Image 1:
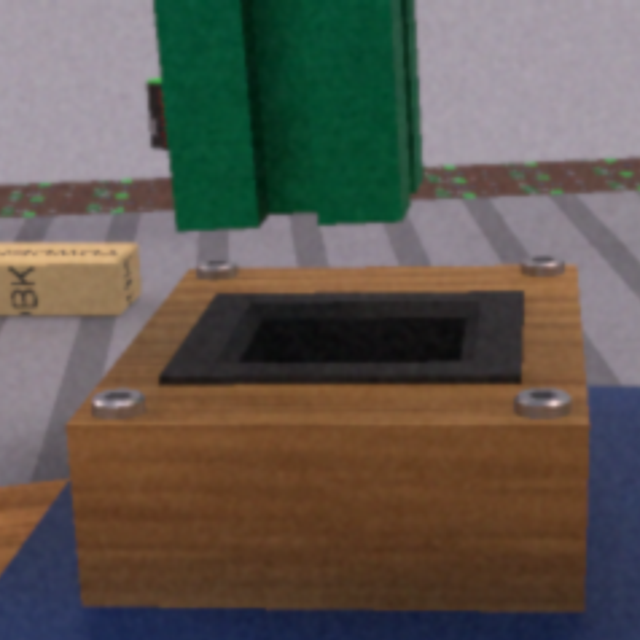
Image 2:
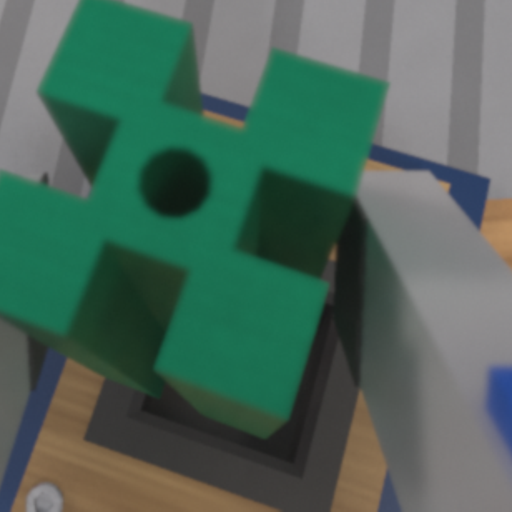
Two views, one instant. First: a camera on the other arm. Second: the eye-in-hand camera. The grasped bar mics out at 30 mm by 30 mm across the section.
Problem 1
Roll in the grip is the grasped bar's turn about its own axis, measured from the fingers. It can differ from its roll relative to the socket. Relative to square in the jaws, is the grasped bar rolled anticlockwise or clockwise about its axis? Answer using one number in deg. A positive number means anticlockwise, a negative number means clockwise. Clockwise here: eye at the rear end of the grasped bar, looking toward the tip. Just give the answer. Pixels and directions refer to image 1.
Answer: -21

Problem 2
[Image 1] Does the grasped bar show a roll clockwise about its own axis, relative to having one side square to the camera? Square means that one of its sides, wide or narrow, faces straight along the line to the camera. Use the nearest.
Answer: yes

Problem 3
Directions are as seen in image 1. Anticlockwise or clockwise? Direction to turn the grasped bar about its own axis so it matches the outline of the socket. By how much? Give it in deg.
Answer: anticlockwise, 2 degrees

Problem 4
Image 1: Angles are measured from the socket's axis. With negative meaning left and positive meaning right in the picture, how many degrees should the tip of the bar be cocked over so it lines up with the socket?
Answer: -2°

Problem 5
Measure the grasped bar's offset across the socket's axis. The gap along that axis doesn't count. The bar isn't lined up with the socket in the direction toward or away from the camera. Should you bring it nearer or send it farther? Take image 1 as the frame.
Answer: Nearer

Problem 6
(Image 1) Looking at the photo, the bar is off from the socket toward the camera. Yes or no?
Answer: No
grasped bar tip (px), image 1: x=305, y=204
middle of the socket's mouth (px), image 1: x=354, y=330
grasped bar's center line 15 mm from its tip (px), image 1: x=297, y=92
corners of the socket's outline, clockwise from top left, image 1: x=262, y=305, x=467, y=303, x=458, y=358, x=230, y=359
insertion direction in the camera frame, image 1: [0.04, 0.92, 0.40]
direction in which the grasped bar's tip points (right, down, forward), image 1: [0.08, 0.91, 0.41]
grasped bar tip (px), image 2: x=211, y=321
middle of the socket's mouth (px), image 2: x=240, y=355
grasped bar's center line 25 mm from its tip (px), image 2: x=204, y=296
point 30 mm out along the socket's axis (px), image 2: x=246, y=335
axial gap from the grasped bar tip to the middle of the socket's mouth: 17.1 mm
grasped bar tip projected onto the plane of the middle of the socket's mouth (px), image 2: x=210, y=334
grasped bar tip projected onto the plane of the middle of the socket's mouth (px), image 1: x=309, y=326
